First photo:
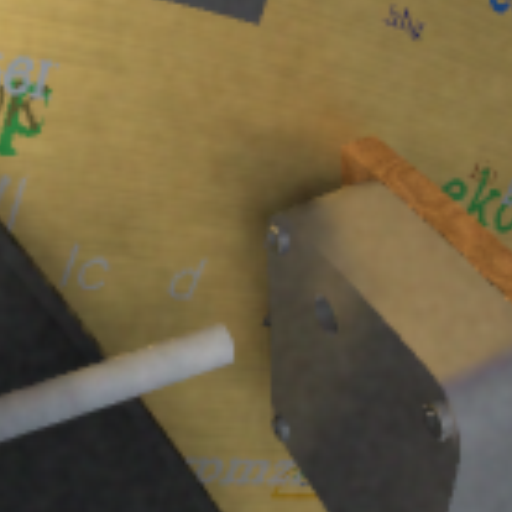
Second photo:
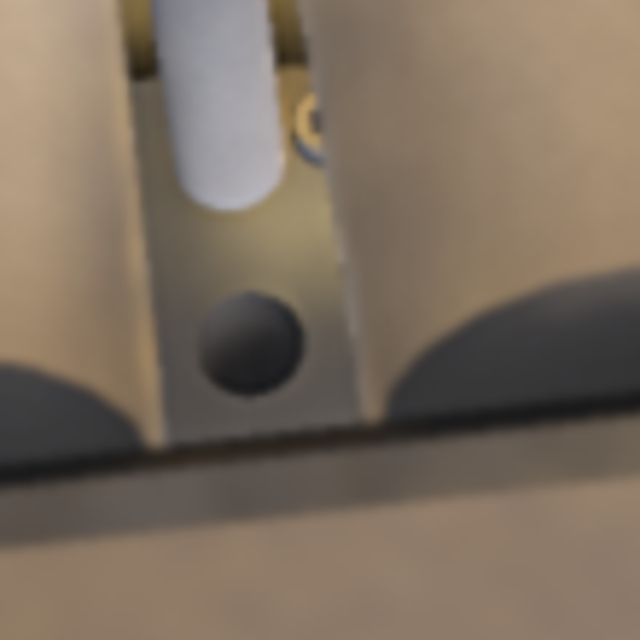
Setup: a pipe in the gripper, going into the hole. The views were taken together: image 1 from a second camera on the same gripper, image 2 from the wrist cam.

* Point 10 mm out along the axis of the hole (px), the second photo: [230, 263]

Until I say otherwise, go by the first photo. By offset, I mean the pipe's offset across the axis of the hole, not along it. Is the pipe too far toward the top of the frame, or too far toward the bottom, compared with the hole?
Too far toward the top

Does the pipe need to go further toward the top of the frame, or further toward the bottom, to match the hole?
Further toward the bottom

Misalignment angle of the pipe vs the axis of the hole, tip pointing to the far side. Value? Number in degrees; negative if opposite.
2
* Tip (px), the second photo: [229, 158]
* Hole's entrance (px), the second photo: [250, 344]
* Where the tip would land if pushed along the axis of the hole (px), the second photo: [266, 315]

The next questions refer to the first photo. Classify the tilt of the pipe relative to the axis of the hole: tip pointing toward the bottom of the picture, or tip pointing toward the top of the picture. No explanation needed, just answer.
Down

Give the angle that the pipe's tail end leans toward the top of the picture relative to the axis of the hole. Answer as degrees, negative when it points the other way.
2
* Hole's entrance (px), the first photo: [325, 316]
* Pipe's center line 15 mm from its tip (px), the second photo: [210, 20]
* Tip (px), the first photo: [224, 342]
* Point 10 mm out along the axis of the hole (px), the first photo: [276, 336]
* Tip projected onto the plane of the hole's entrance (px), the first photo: [320, 304]
